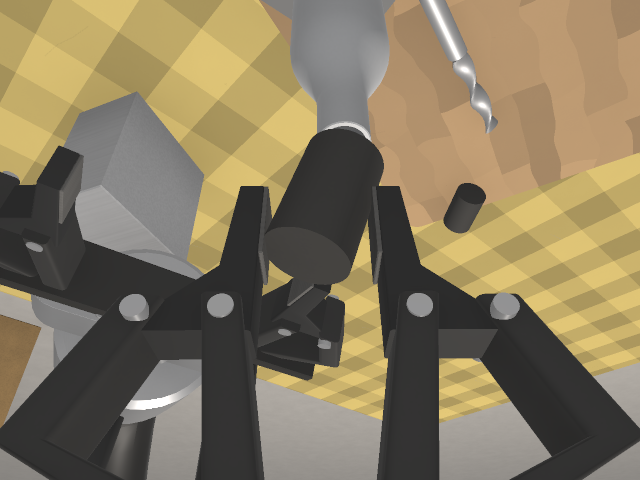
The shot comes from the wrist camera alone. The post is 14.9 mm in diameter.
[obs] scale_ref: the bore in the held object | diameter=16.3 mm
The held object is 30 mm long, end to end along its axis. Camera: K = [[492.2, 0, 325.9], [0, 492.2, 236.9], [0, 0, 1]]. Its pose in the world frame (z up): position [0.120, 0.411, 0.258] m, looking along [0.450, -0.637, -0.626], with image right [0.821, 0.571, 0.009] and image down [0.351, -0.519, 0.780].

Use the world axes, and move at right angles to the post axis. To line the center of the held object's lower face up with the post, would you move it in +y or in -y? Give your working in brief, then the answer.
Move right ≈ -0.1 mm, along [0.78, 0.62, 0.00]
Move away from the camera ≈ 7.8 mm, along [0.62, -0.78, 0.00]
y: -0.1 × 0.62 + 7.8 × -0.78 = -6.1 mm
Answer: -y

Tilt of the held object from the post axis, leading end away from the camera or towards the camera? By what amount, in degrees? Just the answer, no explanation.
Towards, 1 degree

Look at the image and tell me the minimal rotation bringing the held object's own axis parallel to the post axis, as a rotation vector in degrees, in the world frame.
[-11, 13, 0]

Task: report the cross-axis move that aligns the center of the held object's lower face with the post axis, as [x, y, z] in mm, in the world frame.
[4.8, -6.2, 0.0]

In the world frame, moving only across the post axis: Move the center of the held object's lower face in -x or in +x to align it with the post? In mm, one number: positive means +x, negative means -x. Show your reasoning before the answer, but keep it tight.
Move right ≈ -0.1 mm, along [0.78, 0.62, 0.00]
Move away from the camera ≈ 7.8 mm, along [0.62, -0.78, 0.00]
x: -0.1 × 0.78 + 7.8 × 0.62 = 4.8 mm
Answer: 4.8

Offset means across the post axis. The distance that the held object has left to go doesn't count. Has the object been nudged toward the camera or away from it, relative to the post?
Toward it

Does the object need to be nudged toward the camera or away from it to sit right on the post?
Away from it

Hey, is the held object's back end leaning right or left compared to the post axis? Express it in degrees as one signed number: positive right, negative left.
-18

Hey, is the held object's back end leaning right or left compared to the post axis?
Left
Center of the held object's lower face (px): (345, 159)
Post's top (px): (344, 143)
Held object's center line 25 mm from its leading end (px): (313, 239)
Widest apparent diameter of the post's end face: 55 px
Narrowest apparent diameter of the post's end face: 42 px
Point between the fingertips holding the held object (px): (320, 204)
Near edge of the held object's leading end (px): (343, 128)
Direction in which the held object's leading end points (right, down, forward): [0.29, -0.76, 0.58]
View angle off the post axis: 41 degrees
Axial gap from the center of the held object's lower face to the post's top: 15.0 mm
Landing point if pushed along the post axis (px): (343, 120)
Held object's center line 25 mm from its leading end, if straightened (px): (349, 241)
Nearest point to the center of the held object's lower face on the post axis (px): (345, 182)
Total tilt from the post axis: 18 degrees
